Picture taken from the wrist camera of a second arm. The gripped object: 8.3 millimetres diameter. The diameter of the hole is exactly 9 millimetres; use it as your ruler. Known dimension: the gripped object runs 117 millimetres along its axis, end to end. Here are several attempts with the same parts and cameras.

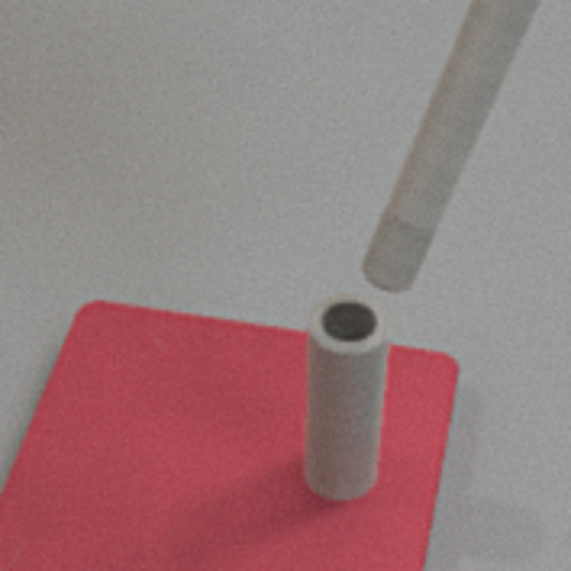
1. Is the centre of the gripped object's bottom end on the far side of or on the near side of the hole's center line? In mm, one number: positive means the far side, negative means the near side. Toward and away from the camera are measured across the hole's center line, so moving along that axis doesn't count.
-1
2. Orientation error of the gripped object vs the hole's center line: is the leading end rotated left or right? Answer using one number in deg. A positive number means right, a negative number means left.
-17
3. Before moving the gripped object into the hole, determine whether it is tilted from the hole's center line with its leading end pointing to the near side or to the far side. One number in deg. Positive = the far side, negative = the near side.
-13

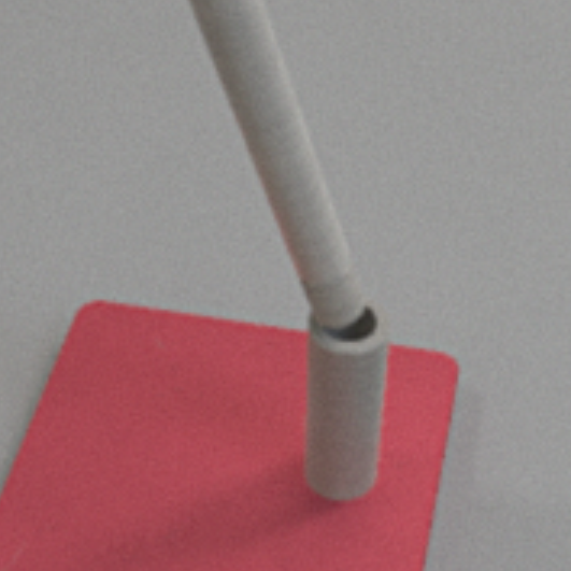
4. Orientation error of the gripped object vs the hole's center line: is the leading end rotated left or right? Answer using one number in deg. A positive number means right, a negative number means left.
15
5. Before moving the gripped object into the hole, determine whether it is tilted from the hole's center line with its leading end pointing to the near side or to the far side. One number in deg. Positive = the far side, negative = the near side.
6

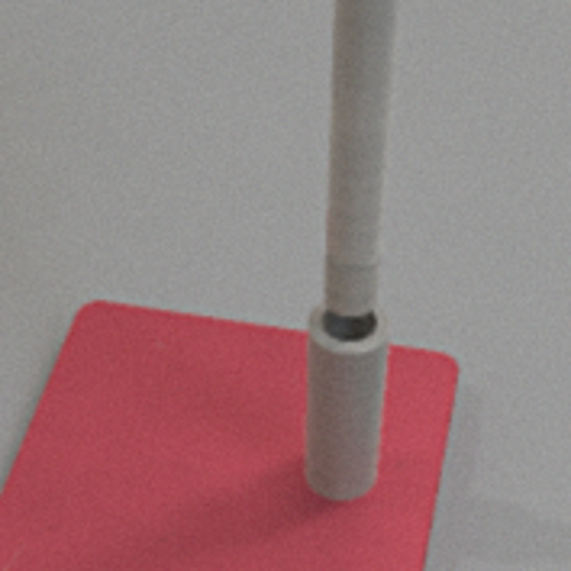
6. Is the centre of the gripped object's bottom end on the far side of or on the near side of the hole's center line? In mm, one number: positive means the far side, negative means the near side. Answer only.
0
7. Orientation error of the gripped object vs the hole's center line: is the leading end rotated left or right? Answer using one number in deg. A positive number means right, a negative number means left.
0
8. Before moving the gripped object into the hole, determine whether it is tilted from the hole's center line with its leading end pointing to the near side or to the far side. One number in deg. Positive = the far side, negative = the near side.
0

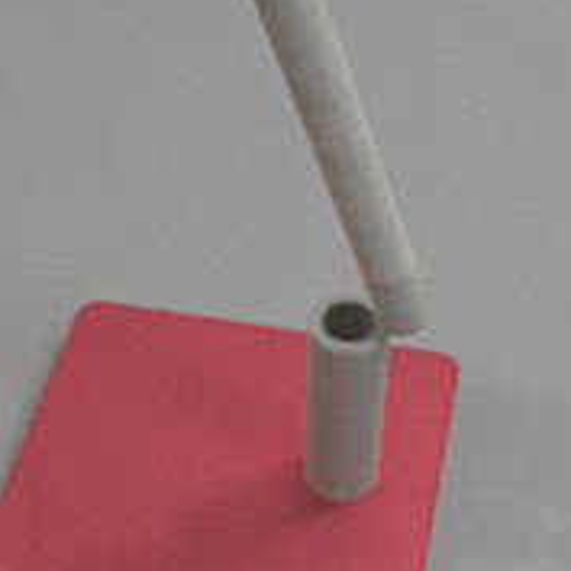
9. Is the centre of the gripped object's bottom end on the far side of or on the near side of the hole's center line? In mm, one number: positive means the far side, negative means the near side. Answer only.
-2
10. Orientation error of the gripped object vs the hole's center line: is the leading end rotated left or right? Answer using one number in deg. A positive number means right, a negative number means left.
20
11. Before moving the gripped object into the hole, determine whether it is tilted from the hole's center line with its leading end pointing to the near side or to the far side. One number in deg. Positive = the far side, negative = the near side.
-3

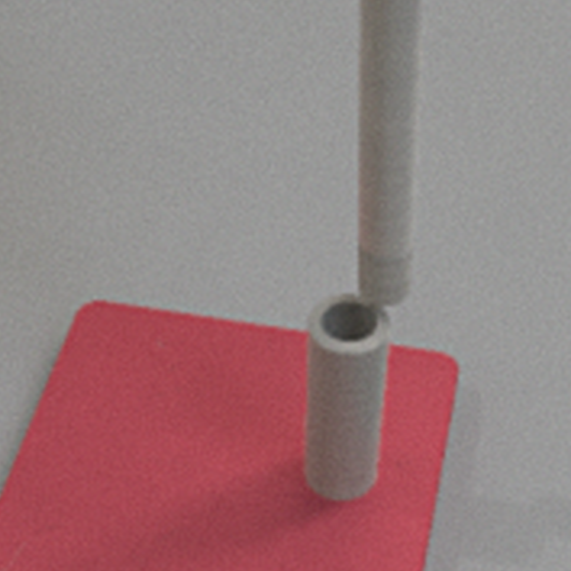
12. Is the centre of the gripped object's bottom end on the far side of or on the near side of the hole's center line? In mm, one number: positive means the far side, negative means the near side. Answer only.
5
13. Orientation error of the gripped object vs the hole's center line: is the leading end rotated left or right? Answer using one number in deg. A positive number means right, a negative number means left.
2
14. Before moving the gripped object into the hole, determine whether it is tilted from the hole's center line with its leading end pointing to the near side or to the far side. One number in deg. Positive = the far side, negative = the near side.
2

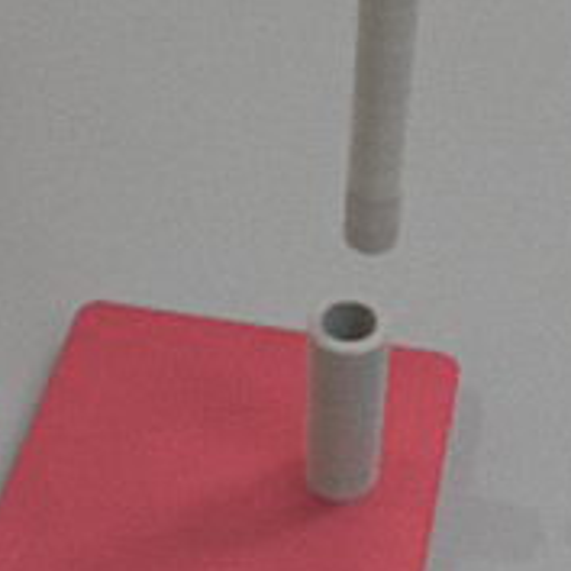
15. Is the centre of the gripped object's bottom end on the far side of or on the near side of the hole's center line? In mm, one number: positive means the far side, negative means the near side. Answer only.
3
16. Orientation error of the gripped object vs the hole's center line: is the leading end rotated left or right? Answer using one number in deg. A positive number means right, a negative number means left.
-1
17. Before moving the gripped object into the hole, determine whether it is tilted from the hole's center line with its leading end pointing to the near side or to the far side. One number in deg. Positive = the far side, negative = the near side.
0

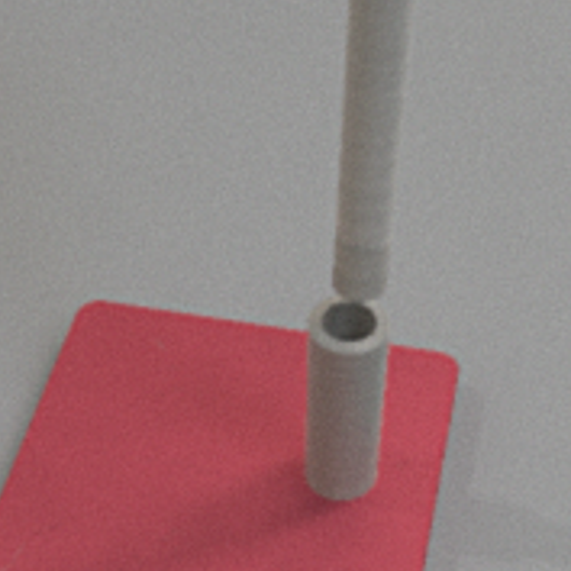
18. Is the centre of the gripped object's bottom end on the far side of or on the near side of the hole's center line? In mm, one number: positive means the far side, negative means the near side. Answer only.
-1
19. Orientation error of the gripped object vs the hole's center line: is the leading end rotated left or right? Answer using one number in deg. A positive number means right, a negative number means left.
-1
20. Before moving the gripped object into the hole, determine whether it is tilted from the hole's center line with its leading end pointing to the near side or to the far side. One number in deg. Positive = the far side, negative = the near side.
-2

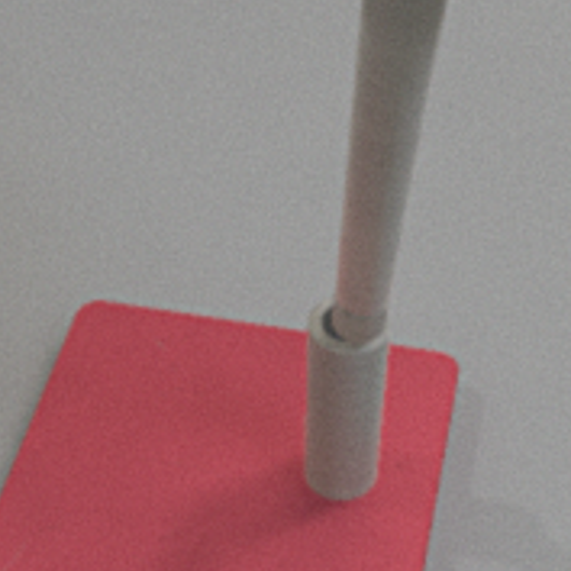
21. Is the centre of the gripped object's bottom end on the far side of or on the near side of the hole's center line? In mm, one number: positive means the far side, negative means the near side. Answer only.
-3
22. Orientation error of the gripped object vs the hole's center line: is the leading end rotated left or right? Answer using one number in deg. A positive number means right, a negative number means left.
-2
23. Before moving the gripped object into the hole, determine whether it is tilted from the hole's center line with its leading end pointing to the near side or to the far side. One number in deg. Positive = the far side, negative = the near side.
22
